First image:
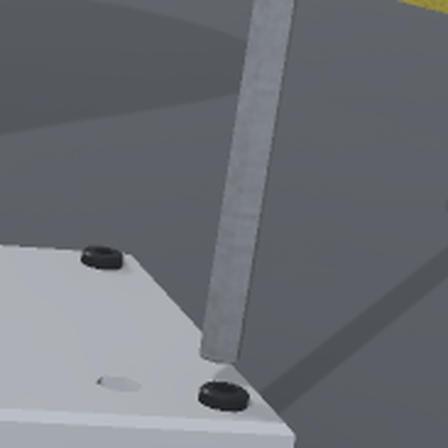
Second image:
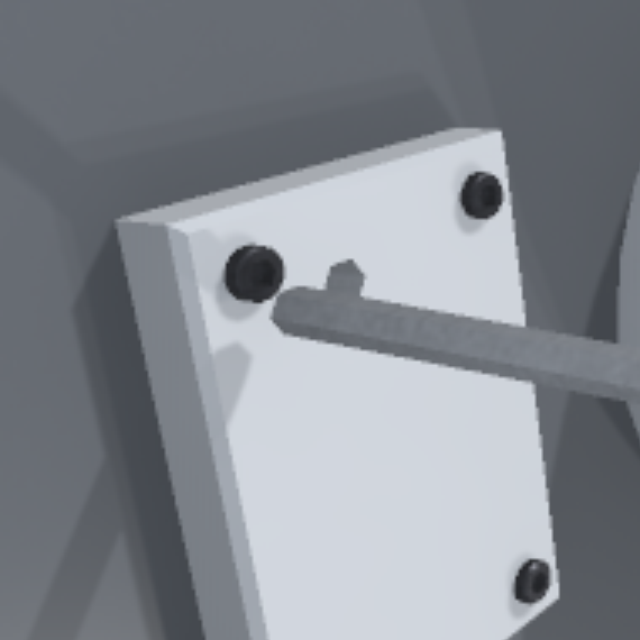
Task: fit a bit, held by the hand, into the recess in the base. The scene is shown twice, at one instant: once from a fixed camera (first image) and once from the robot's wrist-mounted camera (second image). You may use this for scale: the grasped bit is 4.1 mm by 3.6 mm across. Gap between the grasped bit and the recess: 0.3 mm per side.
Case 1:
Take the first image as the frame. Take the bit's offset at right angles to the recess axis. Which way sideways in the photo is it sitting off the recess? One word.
right
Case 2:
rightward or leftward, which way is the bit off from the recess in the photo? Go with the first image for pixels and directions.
rightward
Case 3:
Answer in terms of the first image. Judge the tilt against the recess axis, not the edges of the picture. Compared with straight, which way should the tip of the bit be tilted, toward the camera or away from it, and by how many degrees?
Away from the camera, 3°
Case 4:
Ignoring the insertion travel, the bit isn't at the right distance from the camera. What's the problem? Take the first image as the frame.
It's too far from the camera.
